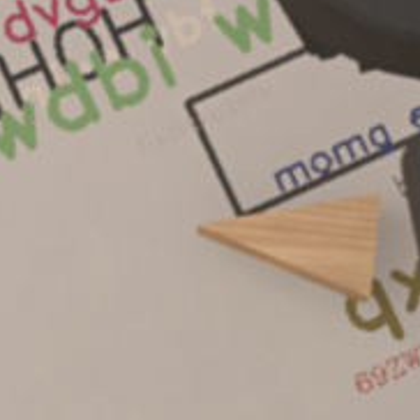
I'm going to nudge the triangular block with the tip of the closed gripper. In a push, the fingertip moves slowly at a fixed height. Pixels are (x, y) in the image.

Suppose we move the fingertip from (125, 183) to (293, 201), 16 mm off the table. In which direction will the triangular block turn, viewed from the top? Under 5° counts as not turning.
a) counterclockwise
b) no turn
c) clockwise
b
